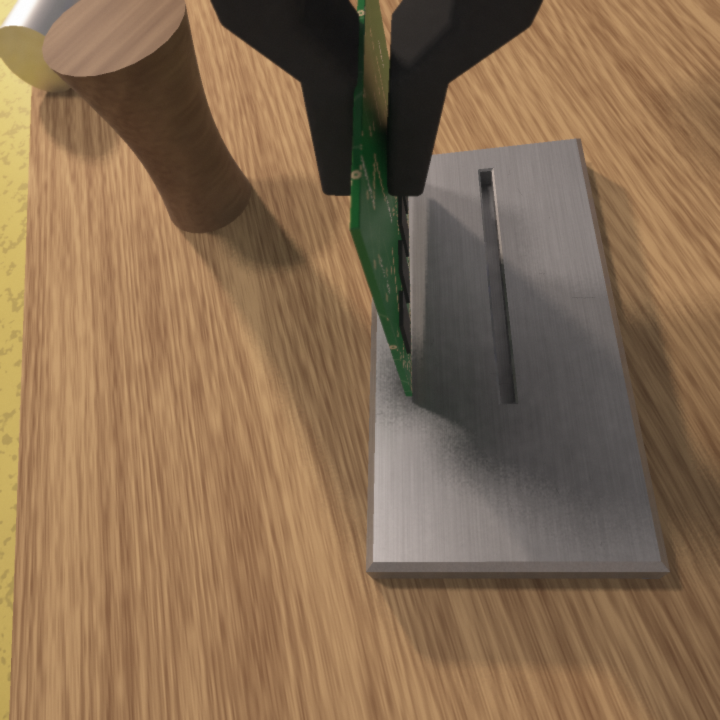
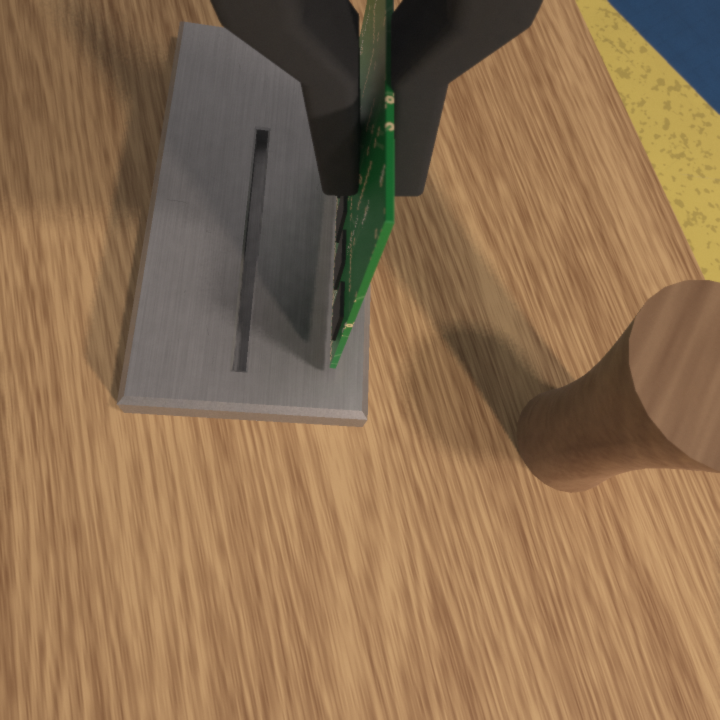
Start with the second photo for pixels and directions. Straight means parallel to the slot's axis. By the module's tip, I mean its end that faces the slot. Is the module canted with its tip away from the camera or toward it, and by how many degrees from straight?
Tip toward the camera, 2.3°

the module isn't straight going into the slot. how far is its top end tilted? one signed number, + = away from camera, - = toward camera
+2.3°

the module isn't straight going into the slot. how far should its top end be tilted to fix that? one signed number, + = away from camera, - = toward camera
-2.3°

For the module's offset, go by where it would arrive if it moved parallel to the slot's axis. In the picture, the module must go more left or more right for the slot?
More left

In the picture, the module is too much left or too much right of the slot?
Too much right

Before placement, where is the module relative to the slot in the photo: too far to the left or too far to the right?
It's too far to the right.
